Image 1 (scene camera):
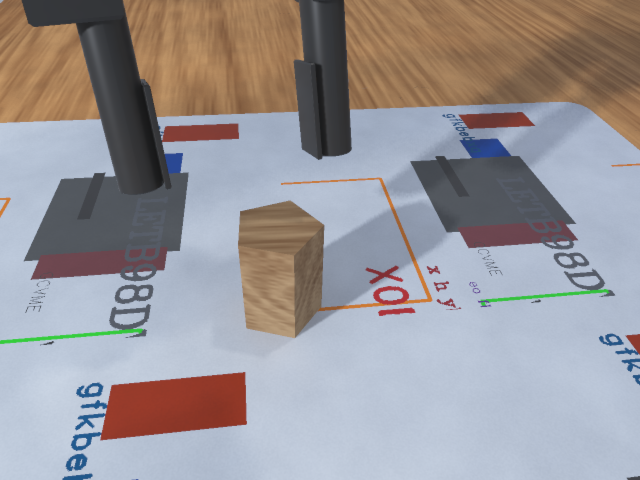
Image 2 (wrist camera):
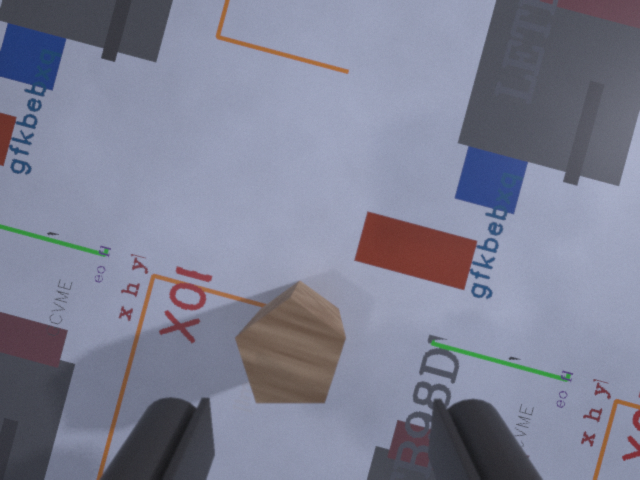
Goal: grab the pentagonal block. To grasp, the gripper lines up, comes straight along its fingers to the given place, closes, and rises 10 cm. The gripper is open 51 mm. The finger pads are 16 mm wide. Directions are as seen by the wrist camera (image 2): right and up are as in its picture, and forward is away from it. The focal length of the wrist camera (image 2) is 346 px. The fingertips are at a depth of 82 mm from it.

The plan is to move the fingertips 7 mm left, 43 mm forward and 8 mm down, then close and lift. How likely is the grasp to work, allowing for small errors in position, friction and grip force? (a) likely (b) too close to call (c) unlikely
b

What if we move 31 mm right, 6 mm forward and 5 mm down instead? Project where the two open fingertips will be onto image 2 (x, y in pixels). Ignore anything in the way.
[344, 433] and [547, 434]
